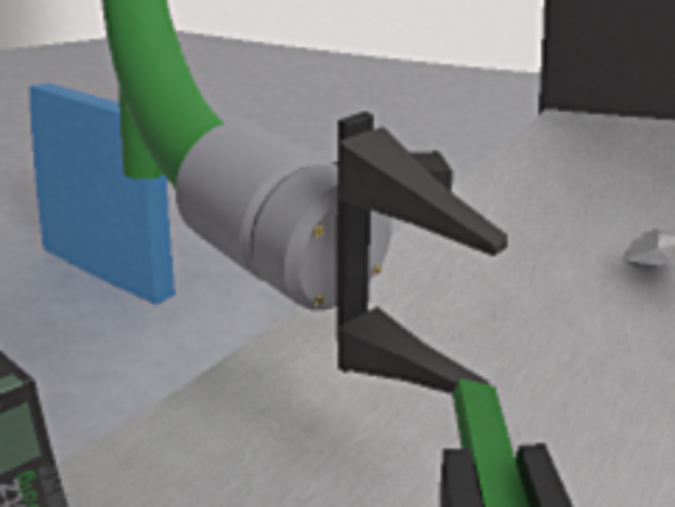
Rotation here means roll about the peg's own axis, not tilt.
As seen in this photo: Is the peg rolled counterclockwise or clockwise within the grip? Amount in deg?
Clockwise, 16°
